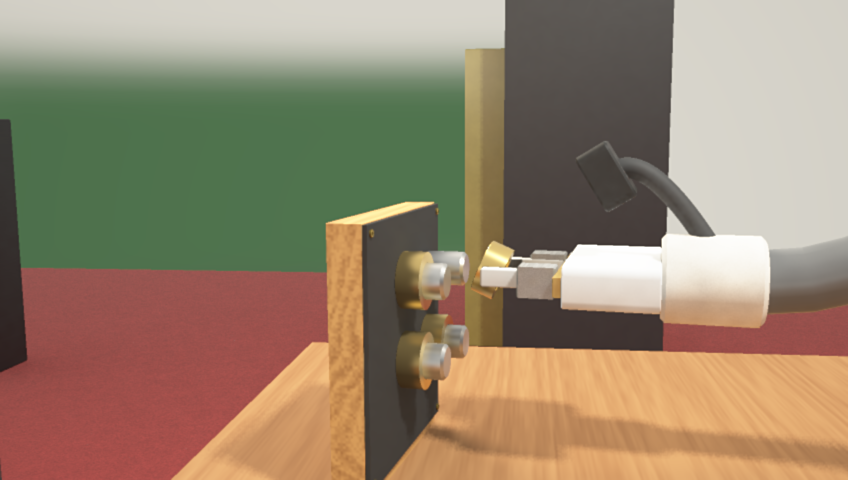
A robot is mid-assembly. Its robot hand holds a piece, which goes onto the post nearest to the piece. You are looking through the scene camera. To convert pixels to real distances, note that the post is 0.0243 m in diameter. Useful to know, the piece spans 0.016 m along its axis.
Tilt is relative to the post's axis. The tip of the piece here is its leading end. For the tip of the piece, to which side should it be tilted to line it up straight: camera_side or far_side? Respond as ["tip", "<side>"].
["tip", "far_side"]

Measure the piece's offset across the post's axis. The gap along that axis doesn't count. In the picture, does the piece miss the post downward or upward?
It misses upward in the picture.

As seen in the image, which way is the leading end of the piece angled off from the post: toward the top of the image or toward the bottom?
top
